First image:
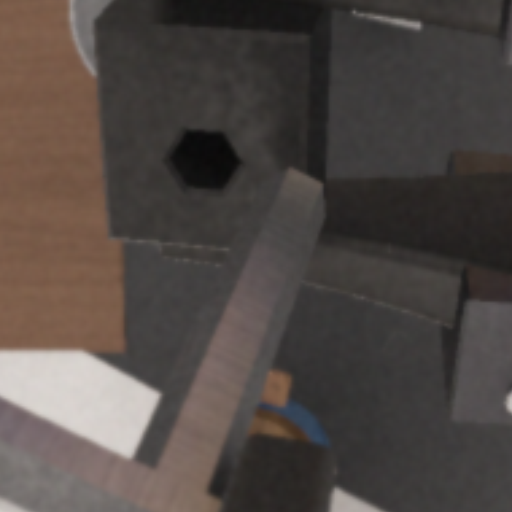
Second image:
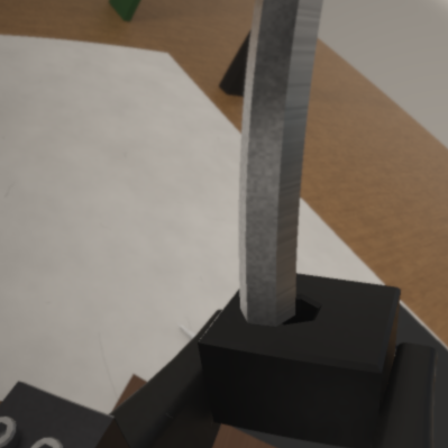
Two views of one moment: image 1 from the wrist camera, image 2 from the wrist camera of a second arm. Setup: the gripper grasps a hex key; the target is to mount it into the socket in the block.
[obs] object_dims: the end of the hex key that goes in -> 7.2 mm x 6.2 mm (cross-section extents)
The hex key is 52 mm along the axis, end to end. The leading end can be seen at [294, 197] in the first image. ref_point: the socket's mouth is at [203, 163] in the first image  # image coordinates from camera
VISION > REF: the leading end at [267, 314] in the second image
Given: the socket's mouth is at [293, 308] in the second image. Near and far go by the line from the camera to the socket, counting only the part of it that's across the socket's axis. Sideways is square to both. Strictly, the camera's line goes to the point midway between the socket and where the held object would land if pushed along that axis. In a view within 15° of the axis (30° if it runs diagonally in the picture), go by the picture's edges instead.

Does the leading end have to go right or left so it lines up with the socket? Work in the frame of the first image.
left
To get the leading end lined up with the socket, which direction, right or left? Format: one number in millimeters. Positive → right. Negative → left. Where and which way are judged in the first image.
-10.0
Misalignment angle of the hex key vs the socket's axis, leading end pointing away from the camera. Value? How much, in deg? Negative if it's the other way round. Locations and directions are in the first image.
1
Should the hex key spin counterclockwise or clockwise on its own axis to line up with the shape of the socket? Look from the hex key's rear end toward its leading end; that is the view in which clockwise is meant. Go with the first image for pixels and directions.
counterclockwise
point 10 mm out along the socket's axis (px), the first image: [179, 210]
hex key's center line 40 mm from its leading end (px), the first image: [189, 451]
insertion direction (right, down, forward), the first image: [0.07, -0.58, 0.81]
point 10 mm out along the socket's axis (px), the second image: [292, 247]
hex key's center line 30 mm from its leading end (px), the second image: [279, 63]
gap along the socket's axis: 5.6 mm
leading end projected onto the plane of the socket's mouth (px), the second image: [270, 350]
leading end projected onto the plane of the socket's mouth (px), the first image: [303, 172]
